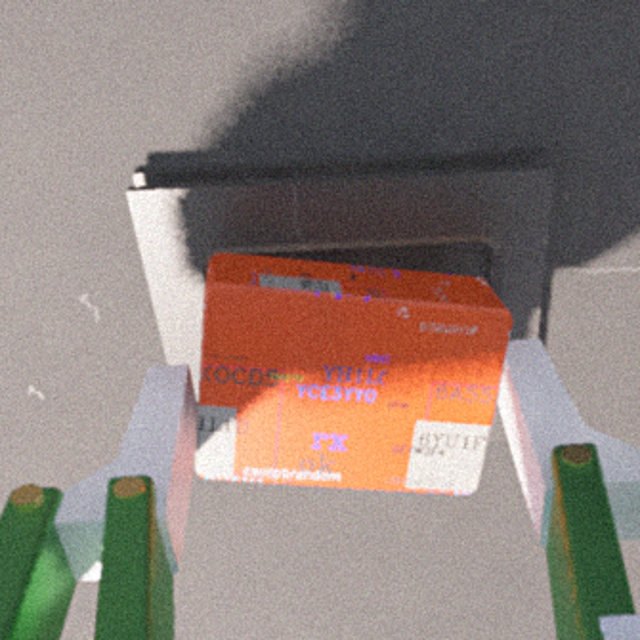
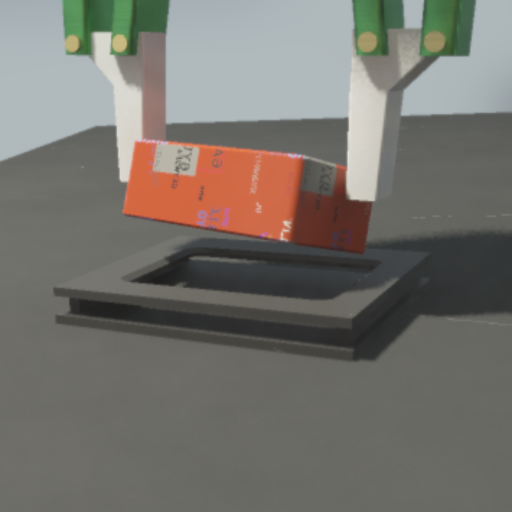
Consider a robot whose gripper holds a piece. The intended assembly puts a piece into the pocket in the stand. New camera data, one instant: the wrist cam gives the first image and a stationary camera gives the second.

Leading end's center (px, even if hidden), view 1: [341, 356]
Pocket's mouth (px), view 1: [356, 333]
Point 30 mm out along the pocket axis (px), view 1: [359, 429]
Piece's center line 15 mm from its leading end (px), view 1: [348, 386]
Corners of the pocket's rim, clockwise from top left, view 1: [210, 258], [494, 243], [485, 399], [237, 411]
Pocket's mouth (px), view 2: [252, 270]
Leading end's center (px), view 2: [241, 234]
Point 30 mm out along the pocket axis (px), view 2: [248, 153]
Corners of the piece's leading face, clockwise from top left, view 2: [122, 215], [204, 227], [364, 254], [289, 244]
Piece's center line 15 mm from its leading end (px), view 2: [251, 177]
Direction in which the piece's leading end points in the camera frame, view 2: [-0.16, 0.99, 0.00]
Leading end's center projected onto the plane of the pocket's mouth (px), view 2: [242, 268]
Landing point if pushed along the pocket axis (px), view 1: [341, 330]
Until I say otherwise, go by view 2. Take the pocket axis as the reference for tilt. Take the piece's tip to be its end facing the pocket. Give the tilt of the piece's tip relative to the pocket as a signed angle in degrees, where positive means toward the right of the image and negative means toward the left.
-11.0°
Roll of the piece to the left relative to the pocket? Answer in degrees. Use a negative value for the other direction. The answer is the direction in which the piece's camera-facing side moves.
10.7
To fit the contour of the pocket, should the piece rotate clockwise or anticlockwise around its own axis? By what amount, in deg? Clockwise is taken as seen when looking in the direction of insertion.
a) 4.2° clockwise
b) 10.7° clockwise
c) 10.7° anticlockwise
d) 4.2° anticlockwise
c
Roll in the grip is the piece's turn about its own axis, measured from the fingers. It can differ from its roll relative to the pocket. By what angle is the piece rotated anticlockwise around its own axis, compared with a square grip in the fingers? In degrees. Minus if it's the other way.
-10.6
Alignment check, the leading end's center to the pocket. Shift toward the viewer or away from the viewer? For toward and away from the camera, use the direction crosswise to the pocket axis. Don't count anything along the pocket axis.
Toward
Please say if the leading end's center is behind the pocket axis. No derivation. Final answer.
Yes
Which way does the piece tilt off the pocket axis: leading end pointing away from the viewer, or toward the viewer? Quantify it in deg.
11.1° toward
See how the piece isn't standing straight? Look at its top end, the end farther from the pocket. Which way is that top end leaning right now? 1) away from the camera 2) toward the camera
1
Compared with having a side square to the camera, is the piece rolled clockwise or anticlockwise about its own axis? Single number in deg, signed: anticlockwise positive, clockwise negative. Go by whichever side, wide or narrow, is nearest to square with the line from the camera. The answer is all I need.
-35.2
